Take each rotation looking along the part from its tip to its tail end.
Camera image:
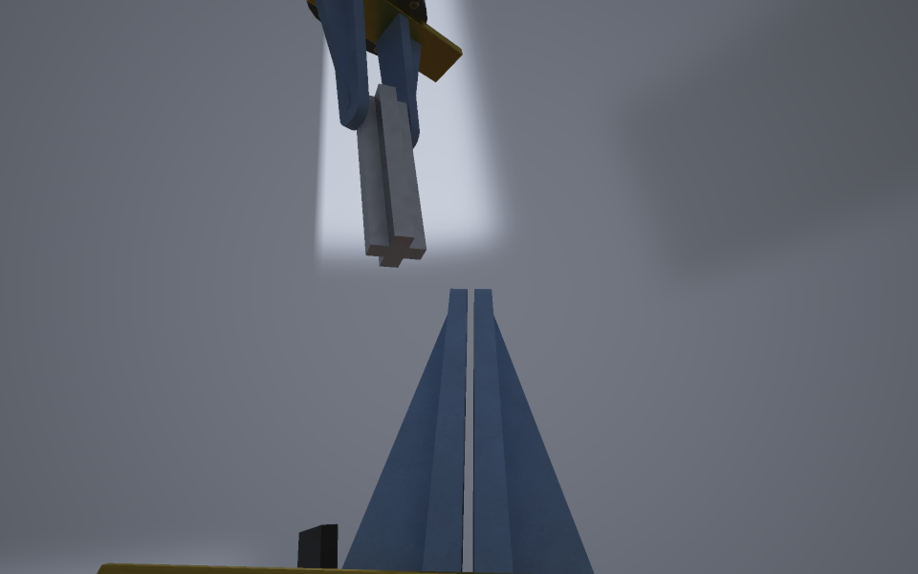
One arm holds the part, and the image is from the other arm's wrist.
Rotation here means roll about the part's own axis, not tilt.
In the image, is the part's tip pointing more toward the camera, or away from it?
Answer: toward
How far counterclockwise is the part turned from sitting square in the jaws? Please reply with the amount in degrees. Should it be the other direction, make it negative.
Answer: 20
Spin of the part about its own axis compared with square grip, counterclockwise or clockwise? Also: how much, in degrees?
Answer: counterclockwise, 20°
